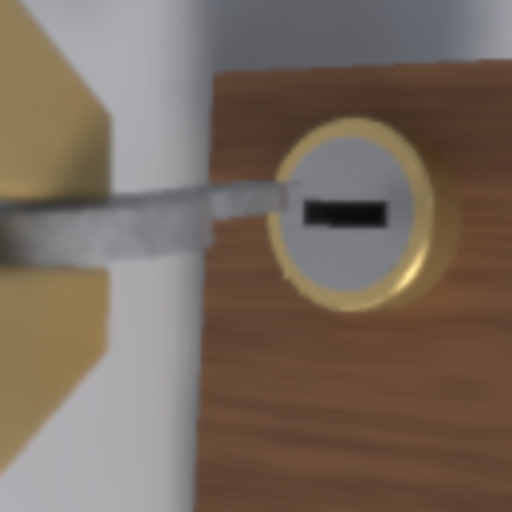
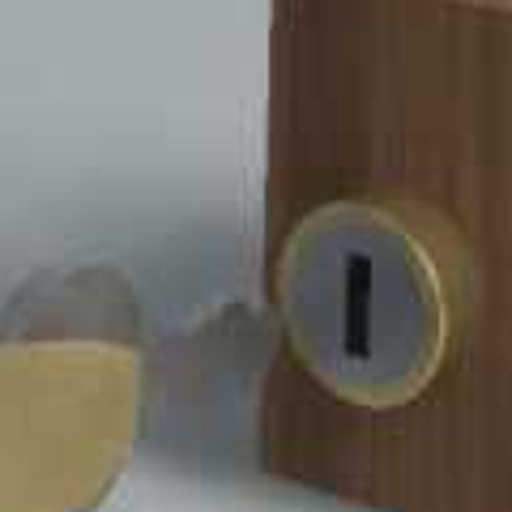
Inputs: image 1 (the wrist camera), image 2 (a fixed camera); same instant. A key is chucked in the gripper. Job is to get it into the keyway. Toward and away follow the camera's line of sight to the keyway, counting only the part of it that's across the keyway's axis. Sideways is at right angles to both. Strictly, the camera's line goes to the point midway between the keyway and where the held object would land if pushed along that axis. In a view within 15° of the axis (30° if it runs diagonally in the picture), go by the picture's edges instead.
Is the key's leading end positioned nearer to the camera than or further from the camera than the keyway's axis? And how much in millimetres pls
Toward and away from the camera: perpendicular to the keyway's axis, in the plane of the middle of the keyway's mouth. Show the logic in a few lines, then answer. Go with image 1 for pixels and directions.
Image 1: tip at (283, 192), keyway at (345, 214)
Image 2: tip at (271, 330), keyway at (357, 305)
Let g be the gap along the axis, d the offset away from image 1's camera, and s the offset downward in image 1
s ≈ -1.4 mm
In image 1 it looks 5.6 mm out along the axis: 0.51 g + 0.86 d + 0.01 s = 5.6
In image 2 it looks -0.9 mm across the axis (down is positive): 0.82 d + 0.57 s = -0.9
Solving: g = 11.2 mm, d = -0.1 mm
So: 0.1 mm nearer

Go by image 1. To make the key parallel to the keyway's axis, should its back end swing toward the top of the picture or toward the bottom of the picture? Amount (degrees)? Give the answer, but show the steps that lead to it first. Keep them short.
Tip at (283, 192)
30 mm back along its center line: (95, 218)
If it were straight, that would be at (54, 165)
The difference has a component of 48.8 px toward the bottom of the picture
At about 14.15 px/mm, that's 48.8 / 14.15 = 3.4 mm
Its back end leans asin(3.4 / 30) = 7° that way, so its tip points toward the top of the picture
So: 7° up

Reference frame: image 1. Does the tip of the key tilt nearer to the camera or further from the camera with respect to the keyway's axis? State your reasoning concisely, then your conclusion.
If it were straight, the key would be seen about 33° from end-on
It's seen about 26° from end-on
Its back end leans 33 - 26 = 7° nearer to the camera, so its tip points further from the camera
So: Further

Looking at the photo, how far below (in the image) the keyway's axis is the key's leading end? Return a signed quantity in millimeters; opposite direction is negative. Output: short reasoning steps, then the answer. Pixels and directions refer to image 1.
Tip at (283, 192), keyway at (345, 214)
Gap along the axis ≈ 11.3 mm
Pushed straight in, it lands at (348, 199)
Its miss has a component of 14.6 px toward the top of the picture
Scale that way ≈ 10.46 px/mm
Offset = 14.6 / 10.46 = 1.4 mm
So: -1.4
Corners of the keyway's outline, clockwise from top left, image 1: (304, 199), (389, 200), (387, 229), (302, 226)
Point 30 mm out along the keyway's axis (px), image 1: (149, 194)
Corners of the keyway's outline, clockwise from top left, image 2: (347, 251), (371, 258), (368, 360), (344, 353)
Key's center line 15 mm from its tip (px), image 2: (186, 356)
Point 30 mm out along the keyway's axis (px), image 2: (152, 390)
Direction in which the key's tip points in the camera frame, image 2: [0.53, 0.05, 0.85]
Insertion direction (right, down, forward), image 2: [0.64, -0.06, 0.77]
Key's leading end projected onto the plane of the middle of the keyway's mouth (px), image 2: (345, 299)

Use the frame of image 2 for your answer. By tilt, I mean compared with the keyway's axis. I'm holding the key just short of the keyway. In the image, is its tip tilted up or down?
Down

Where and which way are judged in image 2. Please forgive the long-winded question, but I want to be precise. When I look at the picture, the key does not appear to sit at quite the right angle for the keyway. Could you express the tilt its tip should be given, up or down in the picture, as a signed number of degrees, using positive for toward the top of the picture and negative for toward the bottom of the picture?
+2°
